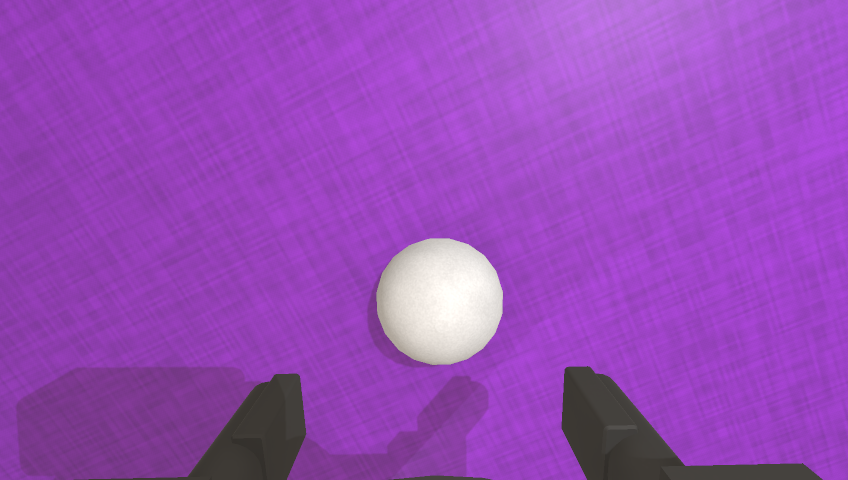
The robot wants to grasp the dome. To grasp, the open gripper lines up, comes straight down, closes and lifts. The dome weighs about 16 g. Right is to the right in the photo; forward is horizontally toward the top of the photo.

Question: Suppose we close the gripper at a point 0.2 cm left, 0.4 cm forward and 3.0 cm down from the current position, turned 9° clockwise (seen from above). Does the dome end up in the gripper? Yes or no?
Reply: No
